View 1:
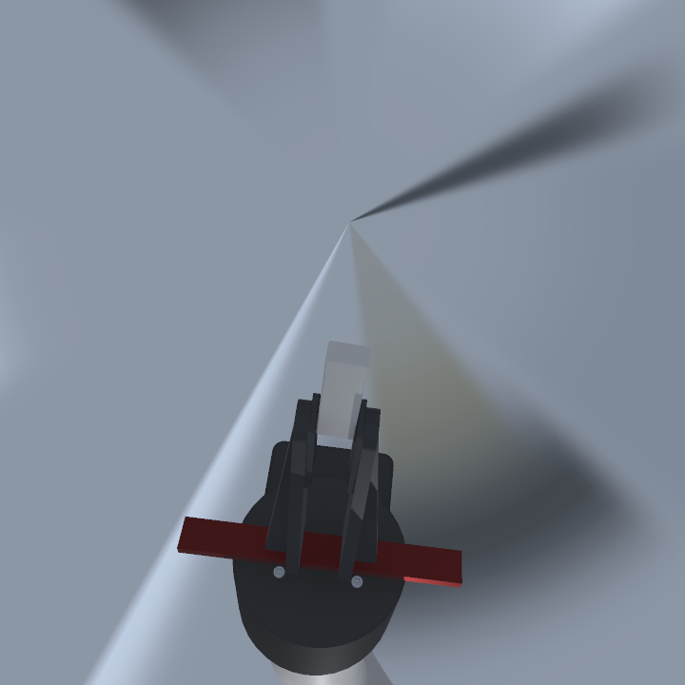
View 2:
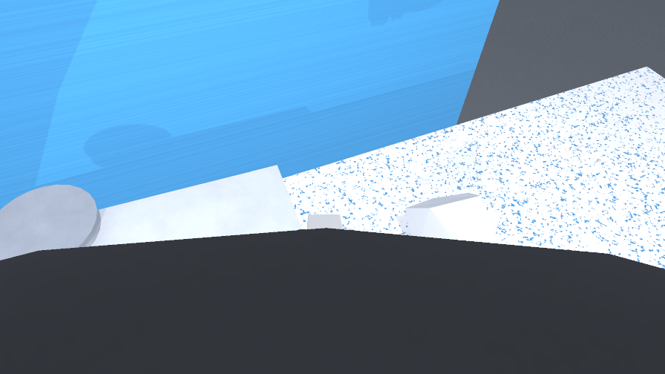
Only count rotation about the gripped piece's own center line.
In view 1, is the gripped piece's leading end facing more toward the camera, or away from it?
toward
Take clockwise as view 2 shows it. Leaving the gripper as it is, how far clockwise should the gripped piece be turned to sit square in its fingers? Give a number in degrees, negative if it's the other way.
2
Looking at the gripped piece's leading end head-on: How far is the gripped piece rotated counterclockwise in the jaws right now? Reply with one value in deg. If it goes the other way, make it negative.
-2
